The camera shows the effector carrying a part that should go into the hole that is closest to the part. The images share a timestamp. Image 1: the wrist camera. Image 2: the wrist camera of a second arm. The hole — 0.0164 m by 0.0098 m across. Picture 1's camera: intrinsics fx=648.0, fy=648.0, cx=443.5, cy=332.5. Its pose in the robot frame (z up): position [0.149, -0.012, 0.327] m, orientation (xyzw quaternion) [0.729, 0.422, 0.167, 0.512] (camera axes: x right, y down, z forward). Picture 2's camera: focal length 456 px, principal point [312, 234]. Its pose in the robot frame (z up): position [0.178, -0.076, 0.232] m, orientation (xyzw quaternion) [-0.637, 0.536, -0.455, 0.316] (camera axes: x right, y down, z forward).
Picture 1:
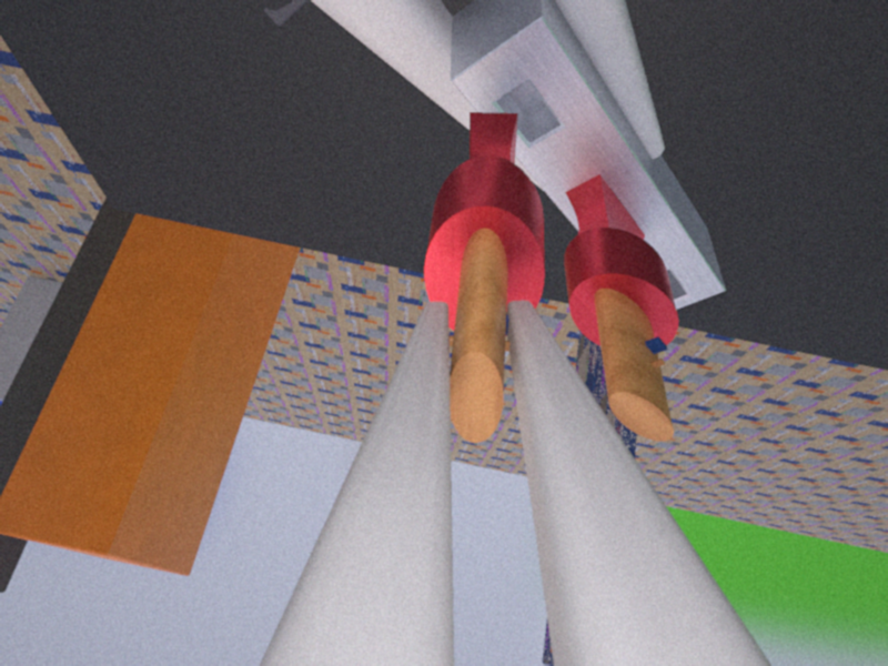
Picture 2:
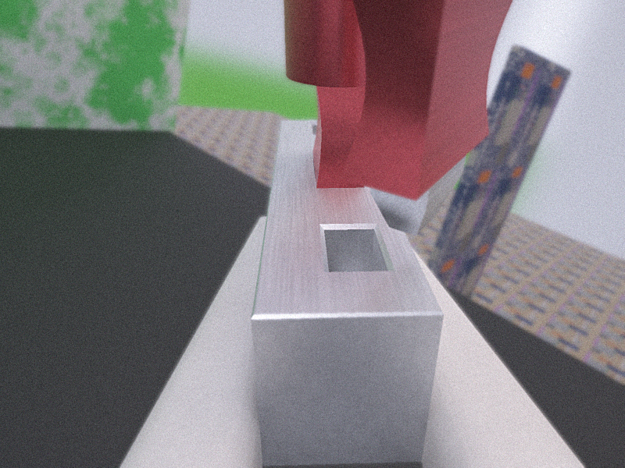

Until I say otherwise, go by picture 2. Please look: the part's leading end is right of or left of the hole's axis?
right
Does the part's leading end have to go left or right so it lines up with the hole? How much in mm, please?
9.8 mm left
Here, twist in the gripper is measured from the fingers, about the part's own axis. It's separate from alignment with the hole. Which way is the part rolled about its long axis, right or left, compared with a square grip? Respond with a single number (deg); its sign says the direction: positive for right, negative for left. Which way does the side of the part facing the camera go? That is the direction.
1
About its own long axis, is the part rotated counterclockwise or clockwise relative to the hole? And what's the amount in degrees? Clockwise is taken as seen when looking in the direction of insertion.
36 degrees clockwise
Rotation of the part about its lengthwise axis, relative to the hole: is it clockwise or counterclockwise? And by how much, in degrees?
36 degrees clockwise
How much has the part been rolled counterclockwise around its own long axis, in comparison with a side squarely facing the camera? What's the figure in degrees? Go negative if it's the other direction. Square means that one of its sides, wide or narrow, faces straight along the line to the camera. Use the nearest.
-20
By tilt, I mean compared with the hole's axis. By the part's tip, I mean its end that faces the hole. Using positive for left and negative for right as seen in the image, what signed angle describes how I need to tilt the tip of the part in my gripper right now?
-2°
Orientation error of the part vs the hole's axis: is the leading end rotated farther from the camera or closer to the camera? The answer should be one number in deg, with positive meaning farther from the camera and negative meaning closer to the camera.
5
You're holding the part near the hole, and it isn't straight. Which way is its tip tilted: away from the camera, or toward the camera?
away
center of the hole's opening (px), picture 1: [529, 115]
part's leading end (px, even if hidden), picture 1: [493, 140]
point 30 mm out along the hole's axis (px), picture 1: [535, 192]
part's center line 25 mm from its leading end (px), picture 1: [489, 200]
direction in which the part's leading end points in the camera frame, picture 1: [0.09, -0.76, 0.64]
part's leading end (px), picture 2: [413, 221]
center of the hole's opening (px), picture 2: [353, 245]
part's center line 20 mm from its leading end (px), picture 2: [430, 102]
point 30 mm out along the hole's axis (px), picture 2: [360, 68]
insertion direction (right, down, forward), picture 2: [0.00, 0.89, 0.45]
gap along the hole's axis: 5.9 mm
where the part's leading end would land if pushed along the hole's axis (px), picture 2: [409, 251]
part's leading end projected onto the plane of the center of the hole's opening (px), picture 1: [493, 126]
